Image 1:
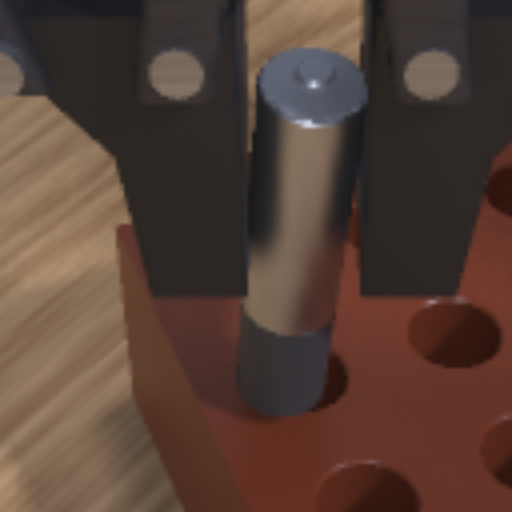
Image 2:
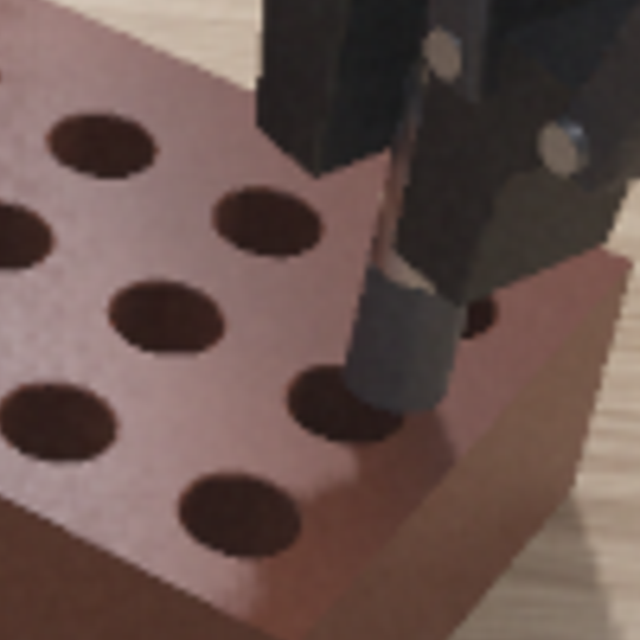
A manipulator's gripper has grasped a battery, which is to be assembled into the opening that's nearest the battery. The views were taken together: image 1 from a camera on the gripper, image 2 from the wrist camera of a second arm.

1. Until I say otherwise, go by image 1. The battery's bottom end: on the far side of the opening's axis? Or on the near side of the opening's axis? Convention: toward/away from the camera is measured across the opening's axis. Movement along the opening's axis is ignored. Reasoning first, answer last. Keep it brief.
Image 1: tip at (280,383), opening at (299,375)
Image 2: tip at (393,385), opening at (344,403)
Let g be the gap along the axis, d the offset away from image 1's camera, and s the offset to the right in image 1
s ≈ -2.3 mm
In image 1 it looks -1.0 mm out along the axis: 0.69 g + 0.73 d + 0.01 s = -1.0
In image 2 it looks 2.8 mm out along the axis: 0.77 g - 0.46 d + 0.44 s = 2.8
Solving: g = 2.7 mm, d = -3.8 mm
Answer: near side
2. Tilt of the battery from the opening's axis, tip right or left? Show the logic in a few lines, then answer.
Tip at (280,383)
30 mm back along its center line: (301,196)
If it were straight, that would be at (283,178)
The difference has a component of 17.9 px right
At about 9.95 px/mm, that's 17.9 / 9.95 = 1.8 mm
Its tail end leans asin(1.8 / 30) = 3° that way, so its tip points left
Answer: left
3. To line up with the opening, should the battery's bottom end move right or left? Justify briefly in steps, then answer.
Tip at (280,383), opening at (299,375)
Gap along the axis ≈ 2.6 mm
Pushed straight in, it lands at (279,398)
Its miss has a component of 18.9 px left
Scale that way ≈ 8.28 px/mm
Offset = 18.9 / 8.28 = 2.3 mm
Answer: right
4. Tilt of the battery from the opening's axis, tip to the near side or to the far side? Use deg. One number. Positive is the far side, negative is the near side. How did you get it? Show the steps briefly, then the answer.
Tip at (280,383)
30 mm back along its center line: (301,196)
If it were straight, that would be at (283,178)
The difference has a component of 16.1 px to the near side
At about 6.58 px/mm, that's 16.1 / 6.58 = 2.4 mm
Its tail end leans asin(2.4 / 30) = 5° that way, so its tip points to the far side
Answer: 5
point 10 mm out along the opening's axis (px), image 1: (301,315)
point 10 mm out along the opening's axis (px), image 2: (361,326)
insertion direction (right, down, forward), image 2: [-0.09, 0.79, 0.60]
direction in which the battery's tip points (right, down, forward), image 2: [-0.12, 0.84, 0.52]
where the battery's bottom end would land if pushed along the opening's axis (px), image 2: (389,405)
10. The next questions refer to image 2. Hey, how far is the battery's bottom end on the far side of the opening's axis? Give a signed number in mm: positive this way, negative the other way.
1.3
